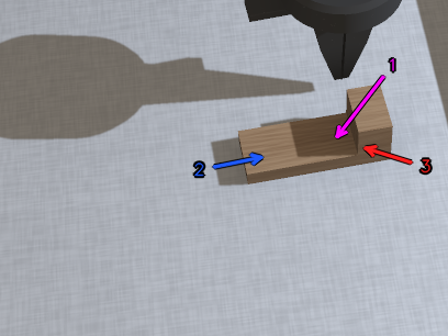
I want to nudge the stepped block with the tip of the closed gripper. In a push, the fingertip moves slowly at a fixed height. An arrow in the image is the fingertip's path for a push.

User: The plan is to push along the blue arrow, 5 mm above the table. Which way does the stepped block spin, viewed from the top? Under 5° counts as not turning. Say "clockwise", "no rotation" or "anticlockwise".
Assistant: no rotation

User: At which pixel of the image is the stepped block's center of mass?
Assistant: (332, 136)

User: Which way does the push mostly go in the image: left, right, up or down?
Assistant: right
